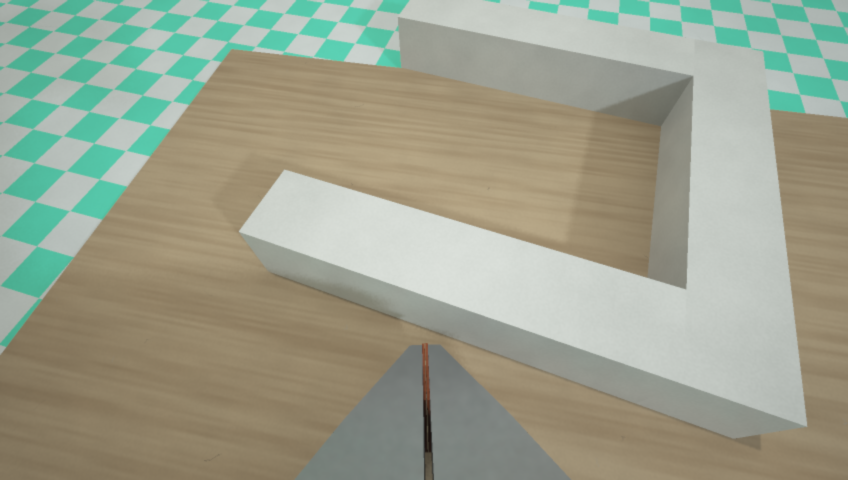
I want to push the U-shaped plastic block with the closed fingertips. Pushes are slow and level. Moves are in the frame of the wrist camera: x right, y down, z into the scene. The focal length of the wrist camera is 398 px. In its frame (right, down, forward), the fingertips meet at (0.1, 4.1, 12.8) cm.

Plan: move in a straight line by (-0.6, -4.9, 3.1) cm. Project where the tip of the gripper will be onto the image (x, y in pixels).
(410, 219)

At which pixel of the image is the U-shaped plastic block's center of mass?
(574, 163)

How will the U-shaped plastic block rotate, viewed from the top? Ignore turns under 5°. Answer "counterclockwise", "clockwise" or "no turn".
clockwise
